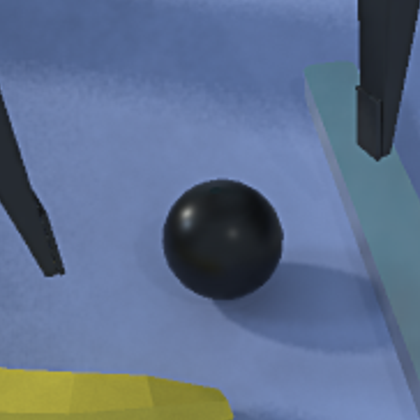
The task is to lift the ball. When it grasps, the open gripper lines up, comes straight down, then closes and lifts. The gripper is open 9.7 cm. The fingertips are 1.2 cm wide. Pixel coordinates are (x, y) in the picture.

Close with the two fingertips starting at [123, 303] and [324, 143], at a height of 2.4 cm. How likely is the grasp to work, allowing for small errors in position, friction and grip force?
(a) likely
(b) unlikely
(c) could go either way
c
